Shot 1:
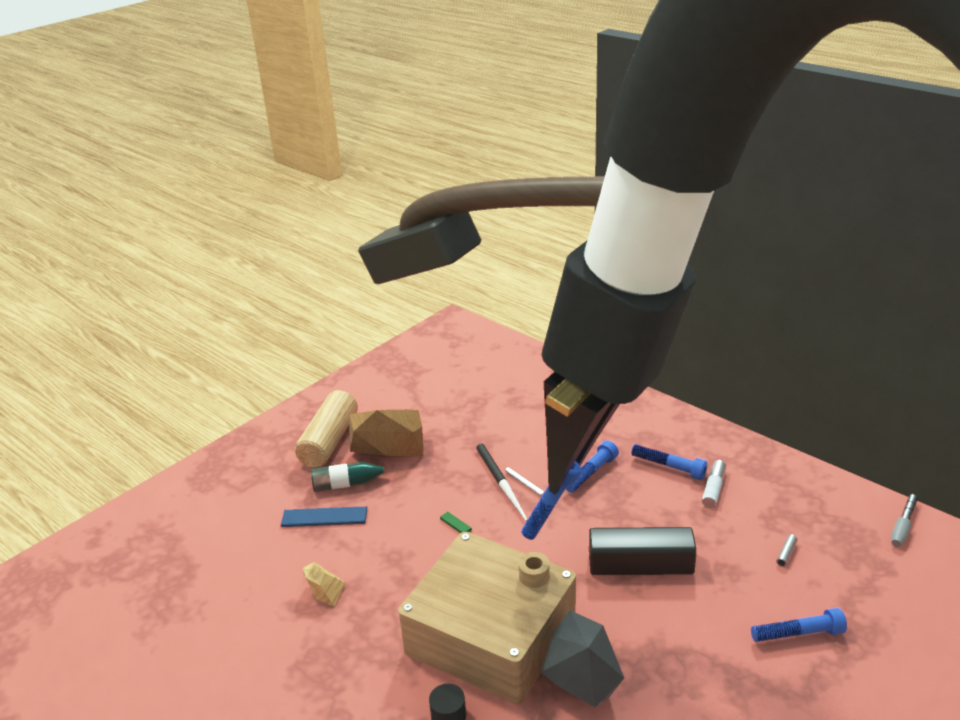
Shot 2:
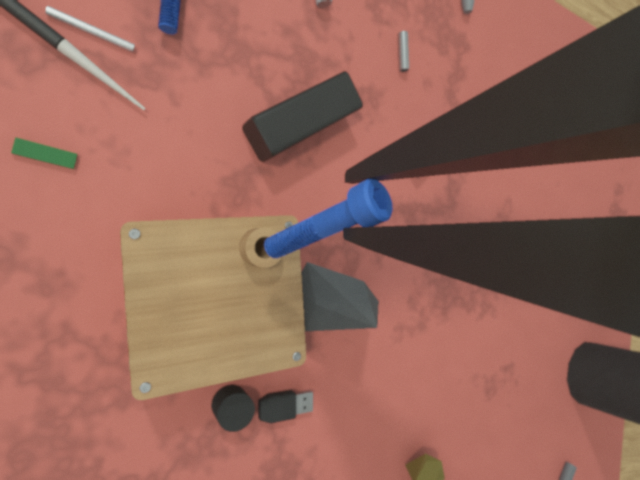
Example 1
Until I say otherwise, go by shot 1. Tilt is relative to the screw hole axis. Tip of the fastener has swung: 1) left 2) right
1
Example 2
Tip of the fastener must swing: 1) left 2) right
2
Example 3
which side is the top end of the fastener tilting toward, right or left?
right
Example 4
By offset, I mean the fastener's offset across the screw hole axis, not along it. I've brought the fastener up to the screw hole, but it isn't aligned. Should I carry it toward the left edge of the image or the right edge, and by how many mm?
The right edge, 3.1 mm
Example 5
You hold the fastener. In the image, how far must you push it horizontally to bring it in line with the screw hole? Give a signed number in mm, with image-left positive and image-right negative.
-3.1 mm
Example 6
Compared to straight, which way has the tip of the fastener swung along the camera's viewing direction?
Toward the camera
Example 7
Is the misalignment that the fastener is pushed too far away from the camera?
Yes
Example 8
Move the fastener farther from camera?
No
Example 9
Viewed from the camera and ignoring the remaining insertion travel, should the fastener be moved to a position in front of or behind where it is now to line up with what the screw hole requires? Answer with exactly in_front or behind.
in_front
